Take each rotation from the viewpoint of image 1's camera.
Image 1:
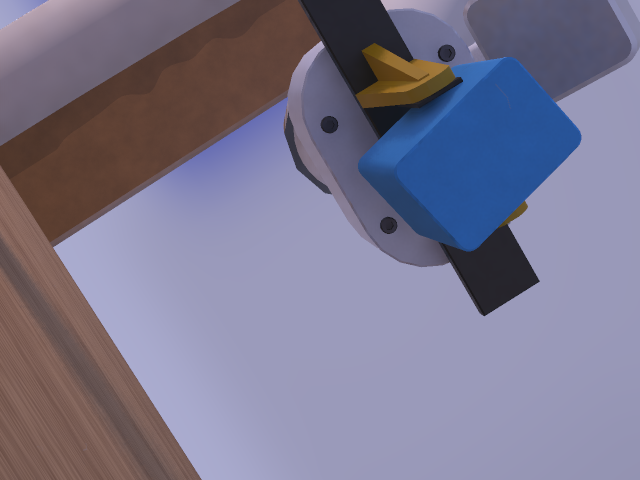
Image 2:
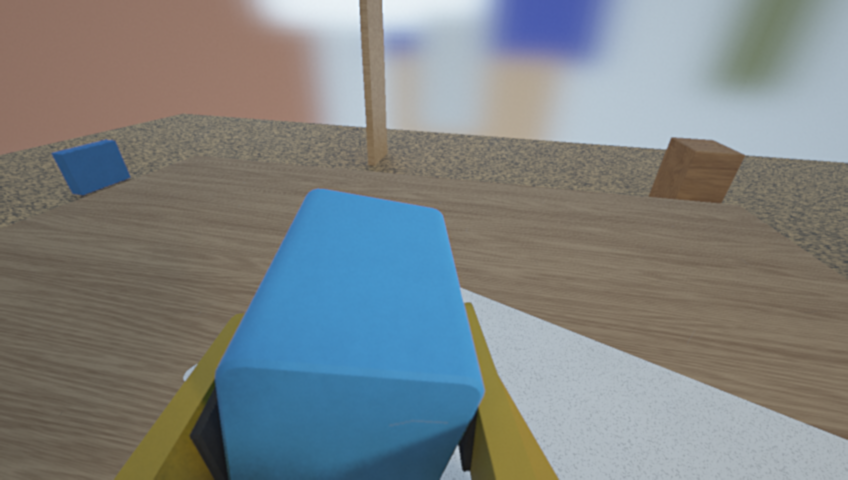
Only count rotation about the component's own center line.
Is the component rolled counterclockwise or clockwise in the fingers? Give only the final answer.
Counterclockwise
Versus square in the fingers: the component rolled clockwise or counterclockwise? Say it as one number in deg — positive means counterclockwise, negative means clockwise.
13
